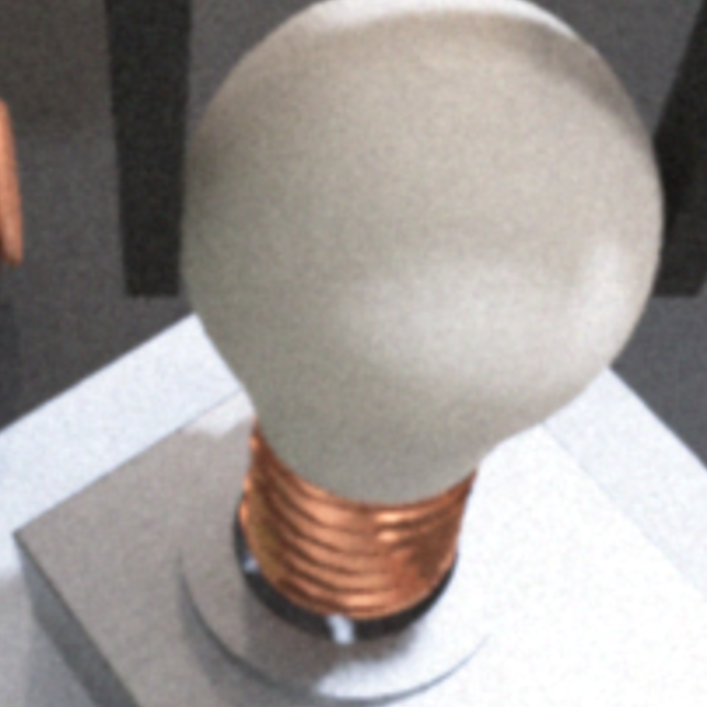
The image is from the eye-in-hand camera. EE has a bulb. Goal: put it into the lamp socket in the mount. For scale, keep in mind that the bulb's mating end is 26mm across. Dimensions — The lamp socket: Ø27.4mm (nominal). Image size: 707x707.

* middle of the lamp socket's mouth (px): (346, 535)
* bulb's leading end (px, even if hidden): (347, 529)
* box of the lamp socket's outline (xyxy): [232, 434, 460, 641]
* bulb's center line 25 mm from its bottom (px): (374, 406)
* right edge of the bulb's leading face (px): (446, 546)
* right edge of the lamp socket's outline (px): (460, 553)
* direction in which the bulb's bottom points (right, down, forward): [0.00, 0.59, 0.81]
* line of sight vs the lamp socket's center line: 25°
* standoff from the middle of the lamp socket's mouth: 2 mm
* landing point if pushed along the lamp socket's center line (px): (346, 535)
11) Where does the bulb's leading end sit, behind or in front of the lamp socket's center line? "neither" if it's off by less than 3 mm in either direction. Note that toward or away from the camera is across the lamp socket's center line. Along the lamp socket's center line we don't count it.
neither
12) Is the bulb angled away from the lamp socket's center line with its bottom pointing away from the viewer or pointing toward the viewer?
toward
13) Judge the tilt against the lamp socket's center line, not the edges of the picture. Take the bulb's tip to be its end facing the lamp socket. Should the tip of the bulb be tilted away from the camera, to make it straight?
Yes
